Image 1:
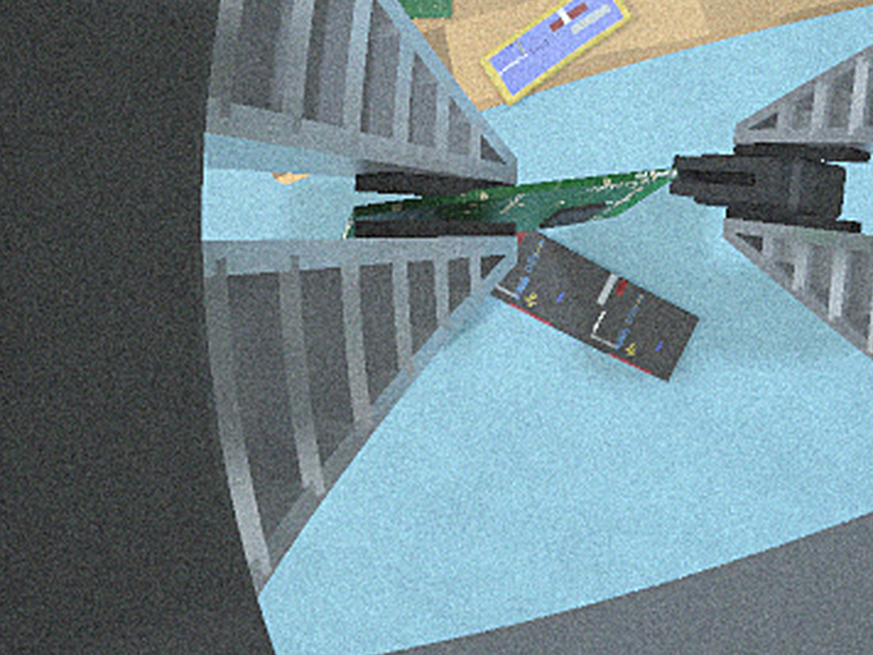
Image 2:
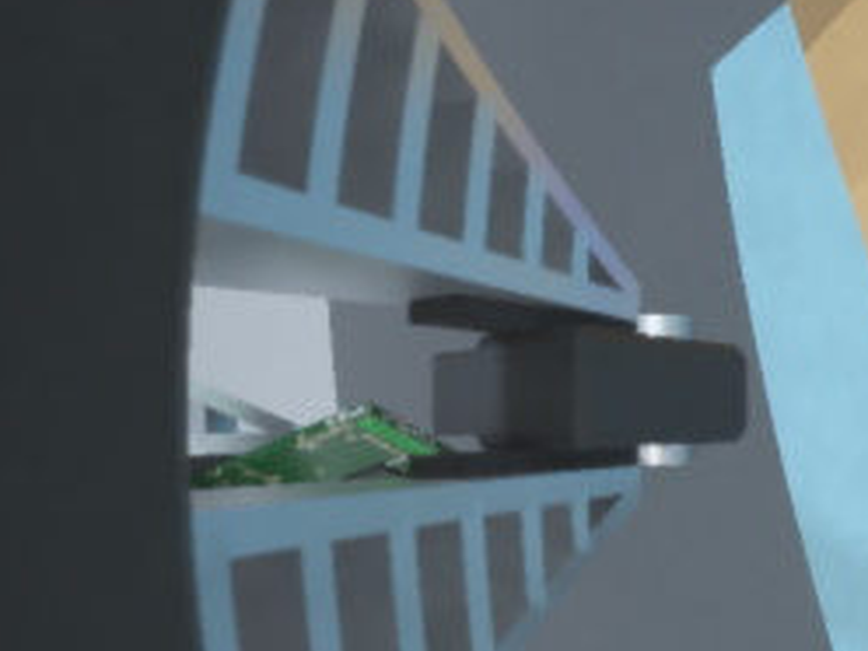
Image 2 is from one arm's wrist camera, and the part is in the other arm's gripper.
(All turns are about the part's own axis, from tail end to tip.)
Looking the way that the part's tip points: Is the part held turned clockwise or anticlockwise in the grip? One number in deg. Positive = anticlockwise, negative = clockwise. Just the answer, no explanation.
17
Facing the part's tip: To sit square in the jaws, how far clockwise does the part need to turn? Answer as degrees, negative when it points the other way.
-17
